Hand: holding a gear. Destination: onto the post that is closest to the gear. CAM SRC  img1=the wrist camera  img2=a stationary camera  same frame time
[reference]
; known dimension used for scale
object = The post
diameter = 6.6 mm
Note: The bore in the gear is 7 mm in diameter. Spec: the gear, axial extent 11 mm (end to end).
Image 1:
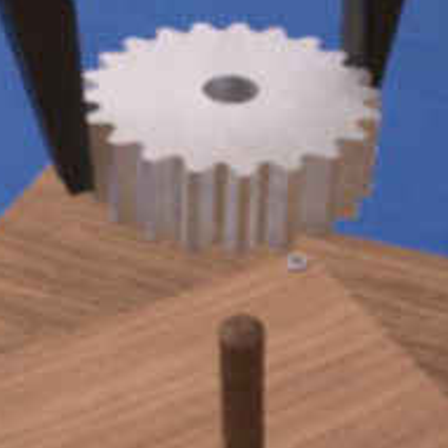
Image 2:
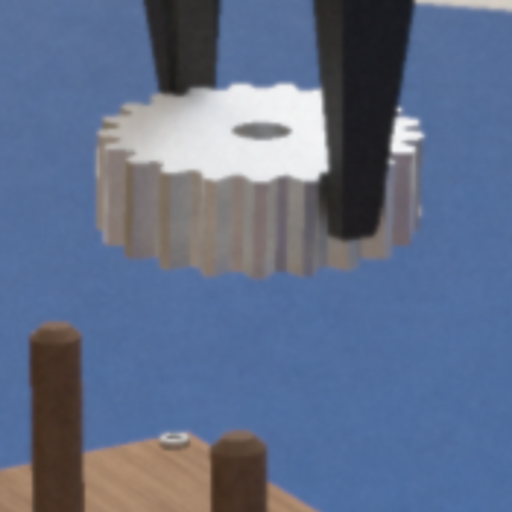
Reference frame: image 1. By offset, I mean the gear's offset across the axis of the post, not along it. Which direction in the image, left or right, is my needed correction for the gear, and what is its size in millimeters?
Right, 1.3 mm
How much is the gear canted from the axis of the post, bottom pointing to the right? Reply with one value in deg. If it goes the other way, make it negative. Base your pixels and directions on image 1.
-3
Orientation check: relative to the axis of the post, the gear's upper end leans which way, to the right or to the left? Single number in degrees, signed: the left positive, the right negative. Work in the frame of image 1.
-3
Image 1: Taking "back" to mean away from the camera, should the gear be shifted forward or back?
forward
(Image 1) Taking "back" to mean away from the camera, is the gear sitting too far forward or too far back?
too far back
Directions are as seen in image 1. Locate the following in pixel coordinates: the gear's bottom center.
(227, 167)
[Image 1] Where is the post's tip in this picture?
(241, 322)
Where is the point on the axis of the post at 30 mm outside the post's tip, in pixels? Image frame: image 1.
(237, 146)
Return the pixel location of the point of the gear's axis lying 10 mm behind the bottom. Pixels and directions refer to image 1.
(230, 99)
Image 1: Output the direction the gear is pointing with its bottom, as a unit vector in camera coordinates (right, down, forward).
[-0.03, 0.89, 0.46]
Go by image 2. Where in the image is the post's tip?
(238, 435)
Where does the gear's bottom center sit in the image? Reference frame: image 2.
(259, 224)
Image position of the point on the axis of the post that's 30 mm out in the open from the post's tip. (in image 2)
(237, 187)
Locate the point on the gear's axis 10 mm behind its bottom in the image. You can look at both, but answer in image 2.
(261, 142)
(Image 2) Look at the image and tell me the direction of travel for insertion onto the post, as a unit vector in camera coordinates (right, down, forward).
[-0.03, 0.98, 0.18]
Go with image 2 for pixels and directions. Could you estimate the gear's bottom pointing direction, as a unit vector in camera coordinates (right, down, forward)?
[-0.07, 0.97, 0.23]
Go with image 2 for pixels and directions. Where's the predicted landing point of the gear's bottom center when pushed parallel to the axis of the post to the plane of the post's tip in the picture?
(260, 431)
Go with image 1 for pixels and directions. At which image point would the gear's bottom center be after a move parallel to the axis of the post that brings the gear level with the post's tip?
(231, 310)
